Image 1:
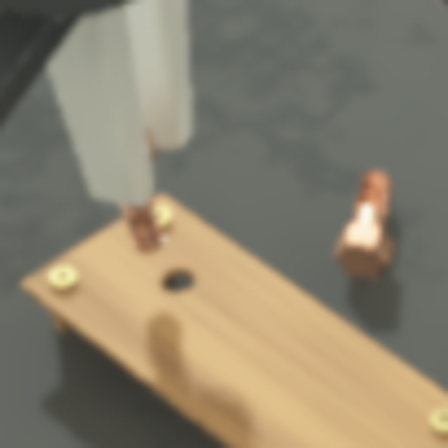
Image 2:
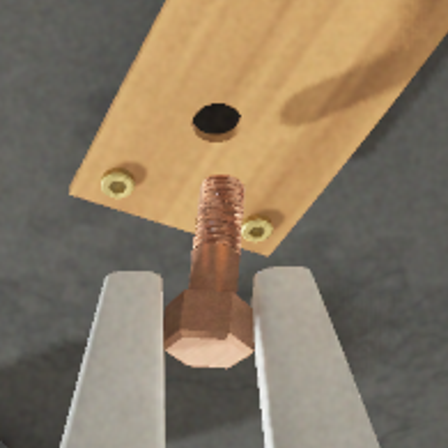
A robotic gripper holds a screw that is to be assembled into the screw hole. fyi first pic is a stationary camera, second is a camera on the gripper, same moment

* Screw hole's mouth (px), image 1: [177, 280]
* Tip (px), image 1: [149, 246]
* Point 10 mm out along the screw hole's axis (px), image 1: [171, 241]
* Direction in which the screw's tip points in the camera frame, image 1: [0.12, 0.81, 0.57]
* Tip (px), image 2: [223, 186]
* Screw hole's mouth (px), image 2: [217, 123]
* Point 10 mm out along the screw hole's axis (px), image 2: [222, 173]
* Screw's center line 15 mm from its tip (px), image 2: [213, 287]
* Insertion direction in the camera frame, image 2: [-0.01, -0.69, 0.72]
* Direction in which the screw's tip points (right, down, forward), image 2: [0.12, -0.81, 0.58]
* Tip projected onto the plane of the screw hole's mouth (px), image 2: [219, 148]
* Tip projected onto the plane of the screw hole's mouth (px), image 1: [154, 276]
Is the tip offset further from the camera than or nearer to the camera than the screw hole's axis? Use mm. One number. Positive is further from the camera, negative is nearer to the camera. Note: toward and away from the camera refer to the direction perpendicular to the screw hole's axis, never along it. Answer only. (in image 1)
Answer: 1.9
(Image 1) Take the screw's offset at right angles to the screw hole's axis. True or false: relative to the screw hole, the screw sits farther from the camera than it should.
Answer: True
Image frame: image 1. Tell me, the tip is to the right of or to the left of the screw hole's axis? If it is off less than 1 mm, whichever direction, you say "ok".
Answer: Left
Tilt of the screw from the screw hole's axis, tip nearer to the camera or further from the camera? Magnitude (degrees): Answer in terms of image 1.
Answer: 12.3° nearer
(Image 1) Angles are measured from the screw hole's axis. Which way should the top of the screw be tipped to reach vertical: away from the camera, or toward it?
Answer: toward
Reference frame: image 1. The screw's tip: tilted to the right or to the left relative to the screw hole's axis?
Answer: Right
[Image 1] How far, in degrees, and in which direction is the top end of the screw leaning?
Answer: 5.2° to the left
